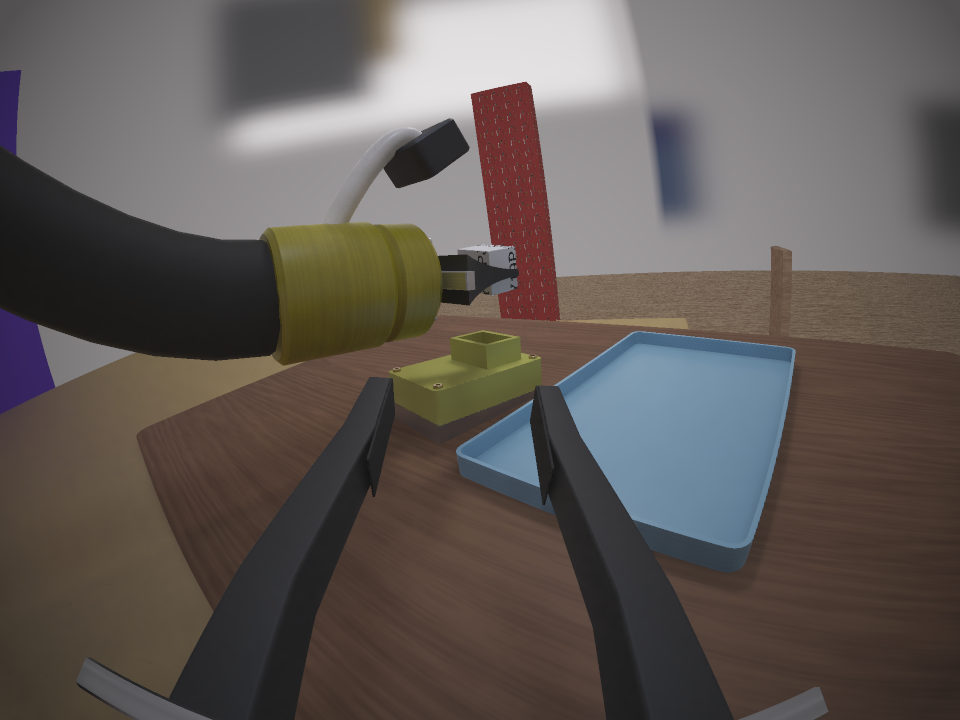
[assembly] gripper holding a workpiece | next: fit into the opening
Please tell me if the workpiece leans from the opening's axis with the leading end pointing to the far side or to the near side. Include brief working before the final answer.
If it were straight, the workpiece would be seen about 84° from end-on
It's seen about 77° from end-on
Its rear end leans 84 - 77 = 7° to the near side, so its leading end points to the far side
Answer: far side
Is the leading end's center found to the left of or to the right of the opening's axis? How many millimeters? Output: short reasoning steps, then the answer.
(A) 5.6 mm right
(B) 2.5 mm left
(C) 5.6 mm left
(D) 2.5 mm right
Leading end at (489, 289), opening at (484, 337)
Gap along the axis ≈ 36.6 mm
Pushed straight in, it lands at (492, 340)
Its miss has a component of 7.7 px right
Scale that way ≈ 1.38 px/mm
Offset = 7.7 / 1.38 = 5.6 mm
Answer: A
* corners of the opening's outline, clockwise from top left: (457, 337), (482, 331), (512, 337), (486, 343)
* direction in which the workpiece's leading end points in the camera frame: [0.08, 0.93, 0.35]
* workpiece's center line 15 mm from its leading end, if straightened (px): (487, 267)
